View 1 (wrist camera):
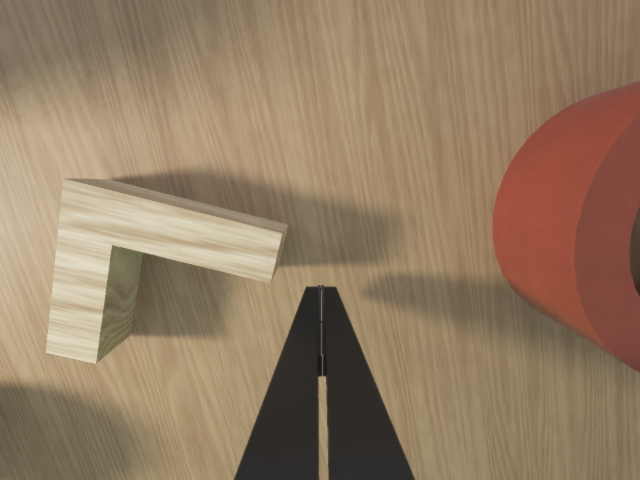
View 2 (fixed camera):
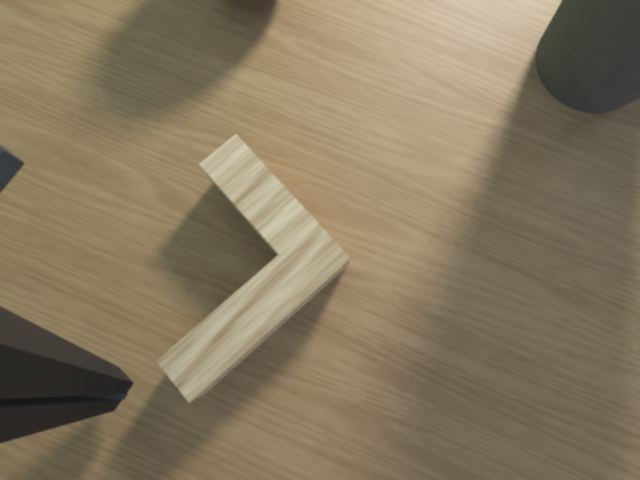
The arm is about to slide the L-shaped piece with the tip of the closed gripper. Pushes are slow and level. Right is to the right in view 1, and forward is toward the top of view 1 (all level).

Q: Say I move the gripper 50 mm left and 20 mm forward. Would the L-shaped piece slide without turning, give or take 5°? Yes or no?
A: No

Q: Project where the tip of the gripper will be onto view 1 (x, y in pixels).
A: [206, 251]
